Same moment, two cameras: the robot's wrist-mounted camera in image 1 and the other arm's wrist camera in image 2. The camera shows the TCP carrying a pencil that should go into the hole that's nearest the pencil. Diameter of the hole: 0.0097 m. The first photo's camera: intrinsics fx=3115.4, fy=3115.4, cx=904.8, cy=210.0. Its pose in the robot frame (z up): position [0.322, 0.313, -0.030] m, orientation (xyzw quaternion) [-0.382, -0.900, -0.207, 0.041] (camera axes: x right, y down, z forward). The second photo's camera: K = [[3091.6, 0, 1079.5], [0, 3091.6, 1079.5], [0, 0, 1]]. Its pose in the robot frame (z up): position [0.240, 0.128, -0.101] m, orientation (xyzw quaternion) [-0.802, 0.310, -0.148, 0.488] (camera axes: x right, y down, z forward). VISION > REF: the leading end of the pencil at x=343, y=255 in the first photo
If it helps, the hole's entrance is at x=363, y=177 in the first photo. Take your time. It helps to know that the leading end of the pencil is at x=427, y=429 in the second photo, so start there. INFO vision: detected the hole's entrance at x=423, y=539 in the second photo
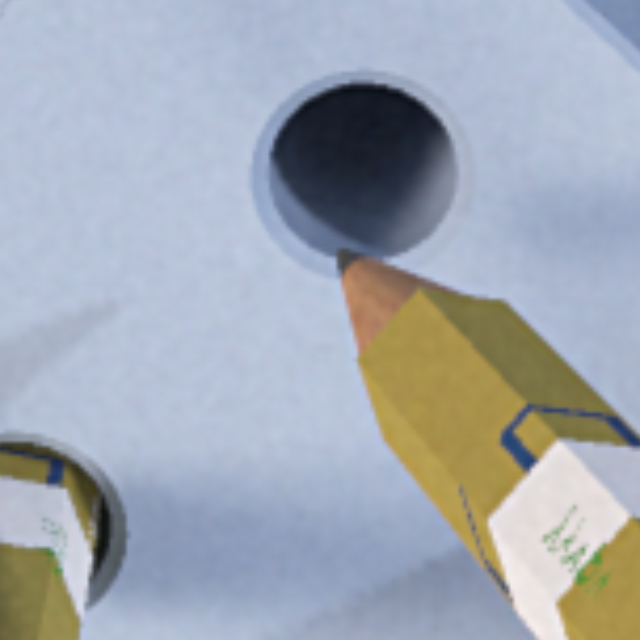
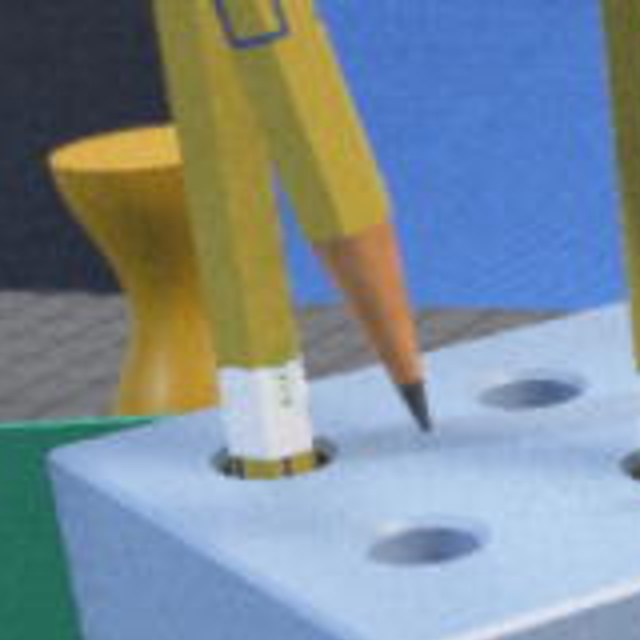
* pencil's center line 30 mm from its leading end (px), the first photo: x=533, y=469
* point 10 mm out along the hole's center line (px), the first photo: x=367, y=236
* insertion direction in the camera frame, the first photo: [-0.18, -0.29, 0.94]
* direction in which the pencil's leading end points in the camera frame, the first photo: [-0.41, -0.27, 0.87]
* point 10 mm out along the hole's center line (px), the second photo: x=407, y=424
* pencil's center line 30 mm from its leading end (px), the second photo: x=288, y=68
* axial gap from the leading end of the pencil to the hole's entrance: 9.1 mm
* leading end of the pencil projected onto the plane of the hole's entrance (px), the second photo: x=441, y=534
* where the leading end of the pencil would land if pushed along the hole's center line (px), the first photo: x=341, y=200

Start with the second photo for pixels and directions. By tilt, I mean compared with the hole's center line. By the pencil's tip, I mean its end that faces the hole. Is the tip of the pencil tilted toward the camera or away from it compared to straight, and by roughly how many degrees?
Toward the camera, 4°

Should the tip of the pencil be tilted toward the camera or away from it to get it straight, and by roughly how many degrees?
Away from the camera, 4°

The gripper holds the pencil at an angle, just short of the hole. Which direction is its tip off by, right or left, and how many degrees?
Right, 13 degrees

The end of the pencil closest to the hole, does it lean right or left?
It leans right.

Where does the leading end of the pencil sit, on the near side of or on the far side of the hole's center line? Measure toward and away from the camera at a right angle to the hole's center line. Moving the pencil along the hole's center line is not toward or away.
far side

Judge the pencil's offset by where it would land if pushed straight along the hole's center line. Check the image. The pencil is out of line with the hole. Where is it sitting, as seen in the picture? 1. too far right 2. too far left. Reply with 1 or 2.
1

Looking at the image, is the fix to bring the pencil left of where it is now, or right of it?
The fix is to bring it left.

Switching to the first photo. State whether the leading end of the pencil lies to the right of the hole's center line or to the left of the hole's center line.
left

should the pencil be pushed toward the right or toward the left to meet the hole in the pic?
toward the right
